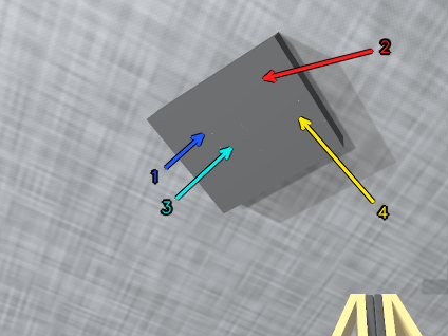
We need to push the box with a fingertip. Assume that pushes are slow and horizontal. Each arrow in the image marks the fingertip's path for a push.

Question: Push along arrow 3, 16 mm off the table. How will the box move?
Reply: It slides along with almost no turn.
